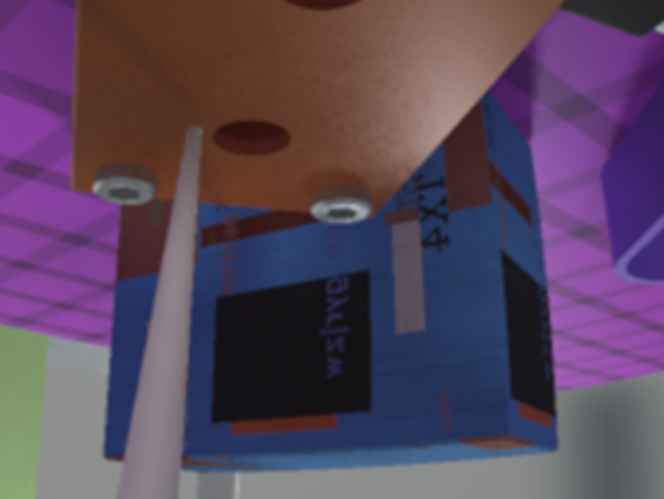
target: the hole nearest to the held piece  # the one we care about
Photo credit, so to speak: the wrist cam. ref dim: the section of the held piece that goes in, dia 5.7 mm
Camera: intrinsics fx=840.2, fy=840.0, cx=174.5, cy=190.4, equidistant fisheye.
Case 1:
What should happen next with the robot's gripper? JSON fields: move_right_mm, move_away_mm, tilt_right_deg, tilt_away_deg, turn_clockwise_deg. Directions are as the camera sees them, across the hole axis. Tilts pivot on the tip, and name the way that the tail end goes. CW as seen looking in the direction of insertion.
{"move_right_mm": 4.9, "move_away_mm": 4.2, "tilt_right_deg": 5, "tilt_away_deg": -15, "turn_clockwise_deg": 0}
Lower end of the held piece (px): (195, 128)
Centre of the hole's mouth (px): (251, 138)
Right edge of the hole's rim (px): (290, 139)
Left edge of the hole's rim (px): (212, 137)
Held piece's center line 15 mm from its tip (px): (172, 306)
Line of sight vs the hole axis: 63°
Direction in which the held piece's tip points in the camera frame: [0.13, -0.98, 0.13]
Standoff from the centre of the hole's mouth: 1.3 mm
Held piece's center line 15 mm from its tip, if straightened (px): (187, 301)
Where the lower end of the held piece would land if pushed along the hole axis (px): (195, 114)
